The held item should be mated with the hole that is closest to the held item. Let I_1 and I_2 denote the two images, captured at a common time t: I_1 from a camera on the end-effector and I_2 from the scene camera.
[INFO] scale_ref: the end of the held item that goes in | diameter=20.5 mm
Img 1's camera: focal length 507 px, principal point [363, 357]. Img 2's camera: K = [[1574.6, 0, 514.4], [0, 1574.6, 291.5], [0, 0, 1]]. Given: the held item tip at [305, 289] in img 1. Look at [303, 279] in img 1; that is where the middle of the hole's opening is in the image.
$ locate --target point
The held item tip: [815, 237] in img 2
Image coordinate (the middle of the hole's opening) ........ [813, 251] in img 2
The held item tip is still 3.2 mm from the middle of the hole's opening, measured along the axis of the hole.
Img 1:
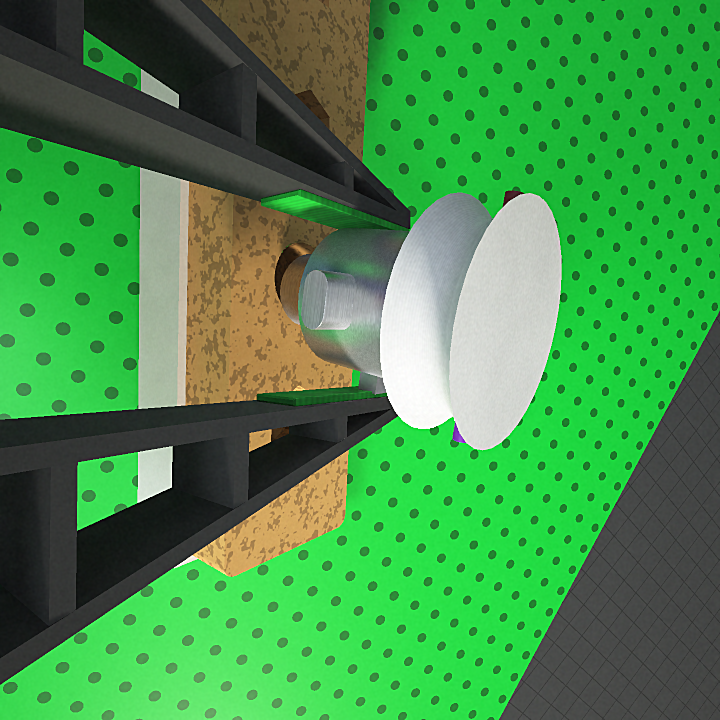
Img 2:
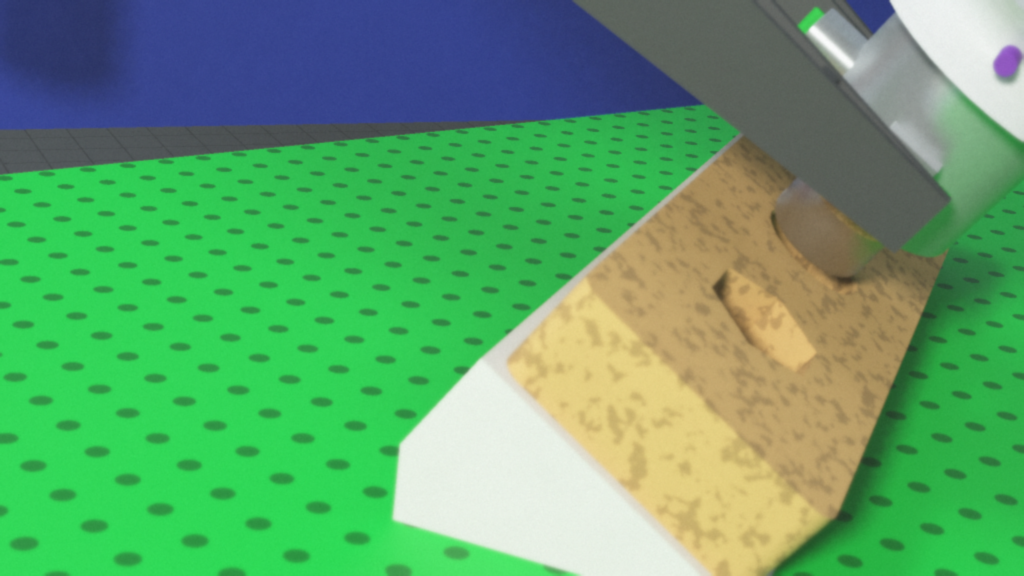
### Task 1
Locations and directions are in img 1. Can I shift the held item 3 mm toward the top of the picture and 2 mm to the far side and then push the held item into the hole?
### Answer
No. Swing the held item's rear end 6 degrees toward the top of the picture, pivoting on its leading end. Then make that move, and guide it straight in.
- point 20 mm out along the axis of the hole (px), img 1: [355, 279]
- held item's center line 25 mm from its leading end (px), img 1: [373, 301]
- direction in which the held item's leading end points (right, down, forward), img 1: [-0.77, -0.21, 0.61]
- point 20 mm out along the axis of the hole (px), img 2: [888, 179]
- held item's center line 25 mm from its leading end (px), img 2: [906, 147]
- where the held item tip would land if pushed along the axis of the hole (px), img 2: [803, 248]
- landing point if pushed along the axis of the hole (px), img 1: [298, 289]
